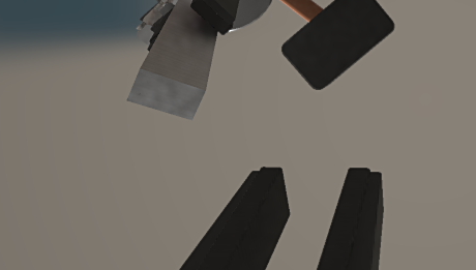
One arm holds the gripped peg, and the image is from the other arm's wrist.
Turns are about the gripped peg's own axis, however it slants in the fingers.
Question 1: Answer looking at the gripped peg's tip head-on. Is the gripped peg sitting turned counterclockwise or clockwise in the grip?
counterclockwise
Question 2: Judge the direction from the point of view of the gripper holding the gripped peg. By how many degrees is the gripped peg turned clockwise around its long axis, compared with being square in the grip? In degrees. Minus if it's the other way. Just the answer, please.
22
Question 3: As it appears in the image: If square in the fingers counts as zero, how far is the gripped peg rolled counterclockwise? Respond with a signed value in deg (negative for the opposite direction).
22
